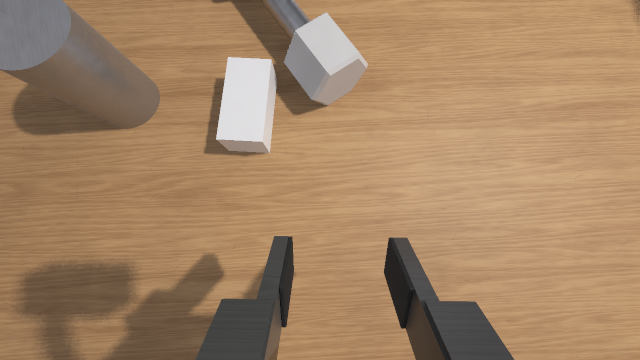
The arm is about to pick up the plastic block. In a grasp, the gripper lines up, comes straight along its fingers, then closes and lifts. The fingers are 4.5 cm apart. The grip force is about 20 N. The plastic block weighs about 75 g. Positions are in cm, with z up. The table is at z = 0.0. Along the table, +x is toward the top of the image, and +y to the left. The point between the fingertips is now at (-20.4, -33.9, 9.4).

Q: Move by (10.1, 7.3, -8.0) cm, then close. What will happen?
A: It's held firmly, and lifts cleanly.

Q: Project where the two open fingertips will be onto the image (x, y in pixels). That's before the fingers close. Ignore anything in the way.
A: (221, 126) and (272, 126)

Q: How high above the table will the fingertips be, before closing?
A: 1.4 cm

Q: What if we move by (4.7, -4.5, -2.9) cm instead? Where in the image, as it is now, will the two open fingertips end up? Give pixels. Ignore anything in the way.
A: (370, 172) and (441, 173)

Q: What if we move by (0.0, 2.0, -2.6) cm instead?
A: (264, 249) and (341, 250)
